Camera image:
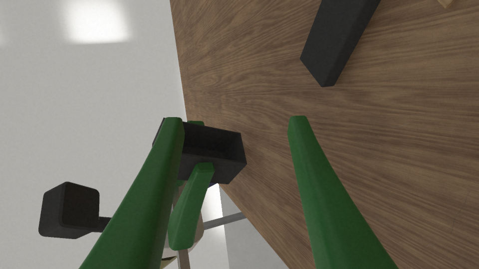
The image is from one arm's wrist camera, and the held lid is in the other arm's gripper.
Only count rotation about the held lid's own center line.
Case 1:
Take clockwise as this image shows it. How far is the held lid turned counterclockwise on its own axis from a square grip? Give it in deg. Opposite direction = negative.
-6

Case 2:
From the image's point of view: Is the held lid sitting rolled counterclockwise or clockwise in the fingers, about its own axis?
Clockwise

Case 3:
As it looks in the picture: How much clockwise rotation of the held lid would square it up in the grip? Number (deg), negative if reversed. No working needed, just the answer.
-6
